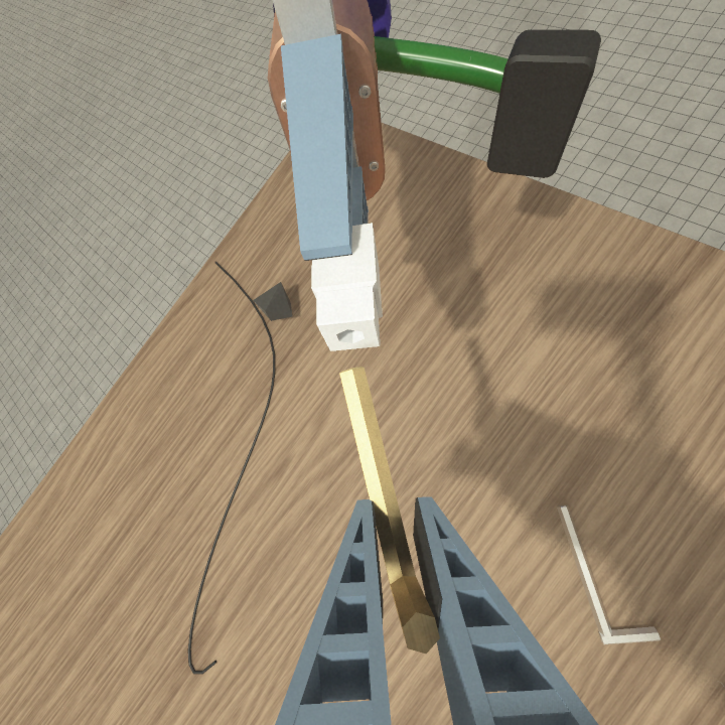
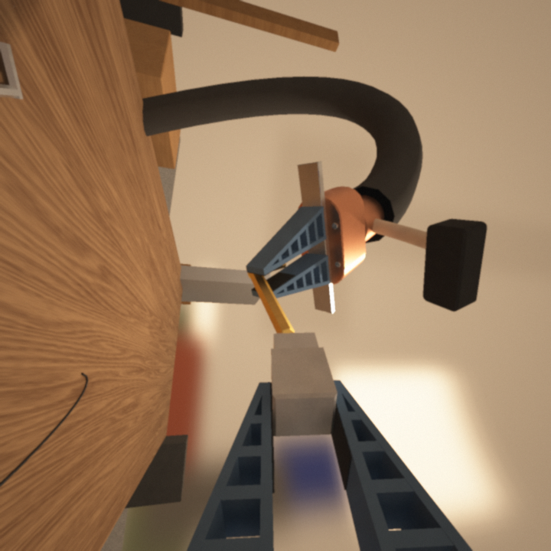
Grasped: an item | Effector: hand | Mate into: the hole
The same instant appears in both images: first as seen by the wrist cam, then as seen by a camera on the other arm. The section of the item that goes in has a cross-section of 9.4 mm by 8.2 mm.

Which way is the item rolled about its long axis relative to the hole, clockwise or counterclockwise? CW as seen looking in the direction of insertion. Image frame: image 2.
Clockwise
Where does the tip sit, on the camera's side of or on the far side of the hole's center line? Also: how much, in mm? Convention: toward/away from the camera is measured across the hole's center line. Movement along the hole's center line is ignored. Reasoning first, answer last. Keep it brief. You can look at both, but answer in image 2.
Image 2: tip at (287, 335), hole at (293, 347)
Image 1: tip at (351, 369), hole at (350, 336)
Let g be the gap along the axis, d the offset away from image 2's camera, and s the offset to the right in image 2
s ≈ -2.4 mm
In image 2 it looks 7.0 mm out along the axis: 0.63 g - 0.77 d - 0.01 s = 7.0
In image 1 it looks 11.0 mm out along the axis: 0.88 g + 0.01 d - 0.47 s = 11.0
Solving: g = 11.2 mm, d = 0.1 mm
Final answer: Far side, 0.1 mm
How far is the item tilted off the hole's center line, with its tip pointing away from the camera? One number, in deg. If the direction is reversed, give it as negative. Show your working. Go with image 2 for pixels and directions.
Tip at (287, 335)
50 mm back along its center line: (260, 284)
If it were straight, that would be at (281, 292)
The difference has a component of 12.7 px towards the camera
At about 1.28 px/mm, that's 12.7 / 1.28 = 9.9 mm
Its back end leans asin(9.9 / 50) = 11° that way, so its tip points away from the camera
Final answer: 11
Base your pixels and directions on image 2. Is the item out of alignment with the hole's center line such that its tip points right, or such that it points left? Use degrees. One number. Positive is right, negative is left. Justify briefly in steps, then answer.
Tip at (287, 335)
50 mm back along its center line: (260, 284)
If it were straight, that would be at (281, 292)
The difference has a component of 19.1 px left
At about 1.43 px/mm, that's 19.1 / 1.43 = 13.4 mm
Its back end leans asin(13.4 / 50) = 16° that way, so its tip points right
Final answer: 16
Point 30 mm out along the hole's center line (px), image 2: (288, 315)
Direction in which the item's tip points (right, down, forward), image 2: [0.33, 0.52, -0.79]
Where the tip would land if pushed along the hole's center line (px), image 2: (288, 348)
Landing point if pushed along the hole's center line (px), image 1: (350, 340)
